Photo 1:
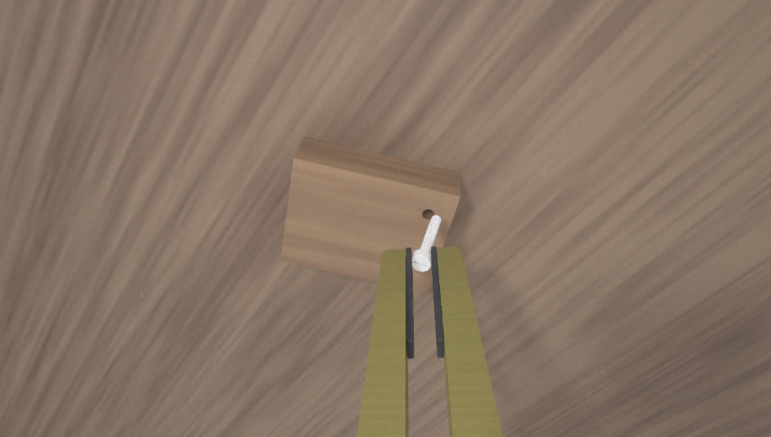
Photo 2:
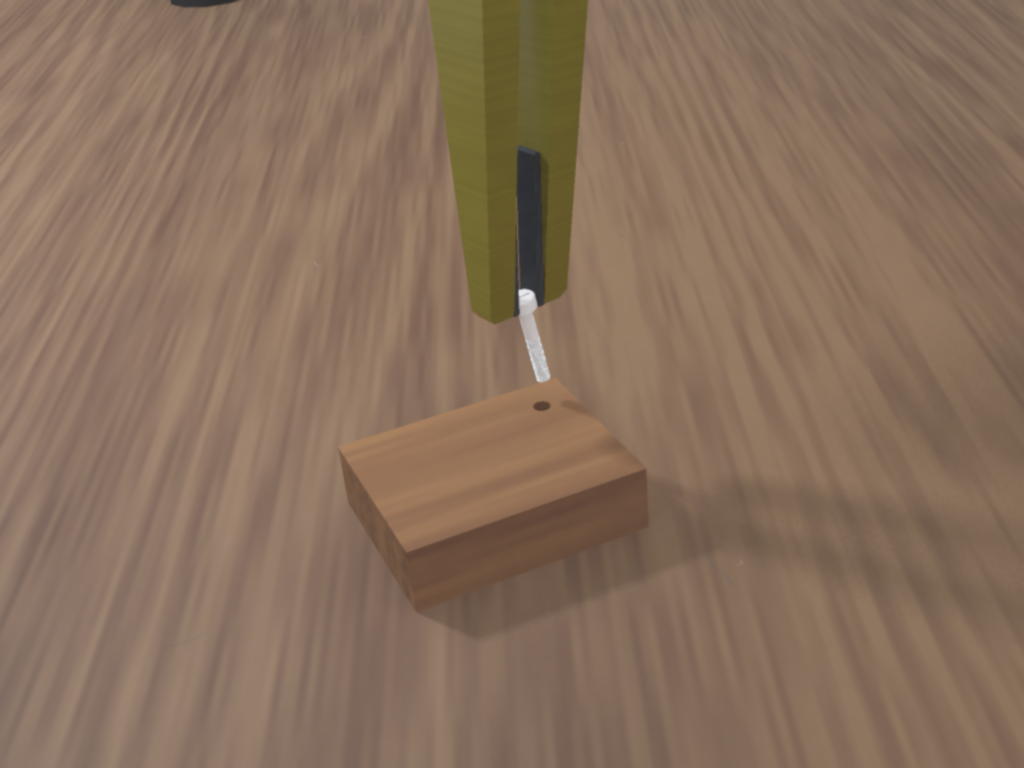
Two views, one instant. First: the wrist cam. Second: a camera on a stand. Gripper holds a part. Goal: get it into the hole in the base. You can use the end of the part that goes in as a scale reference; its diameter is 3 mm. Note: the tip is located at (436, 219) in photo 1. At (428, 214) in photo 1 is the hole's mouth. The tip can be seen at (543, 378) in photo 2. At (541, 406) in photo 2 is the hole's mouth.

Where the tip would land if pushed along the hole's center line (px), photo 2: (545, 398)
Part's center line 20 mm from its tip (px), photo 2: (522, 304)
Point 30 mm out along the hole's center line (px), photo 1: (425, 277)
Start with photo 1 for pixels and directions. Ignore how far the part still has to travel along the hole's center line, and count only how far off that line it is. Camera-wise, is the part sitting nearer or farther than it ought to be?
nearer
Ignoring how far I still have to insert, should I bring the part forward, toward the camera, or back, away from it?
I should bring it back.
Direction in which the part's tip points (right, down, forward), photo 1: [0.27, -0.55, 0.79]
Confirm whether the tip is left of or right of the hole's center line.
Right
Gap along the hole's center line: 5.2 mm
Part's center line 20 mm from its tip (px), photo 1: (421, 259)
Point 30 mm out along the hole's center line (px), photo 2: (531, 283)
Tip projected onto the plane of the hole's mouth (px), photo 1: (436, 209)
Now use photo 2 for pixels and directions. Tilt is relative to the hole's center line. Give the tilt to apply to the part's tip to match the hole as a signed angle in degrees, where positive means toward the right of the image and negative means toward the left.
-9°
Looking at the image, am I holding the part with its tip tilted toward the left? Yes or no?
No
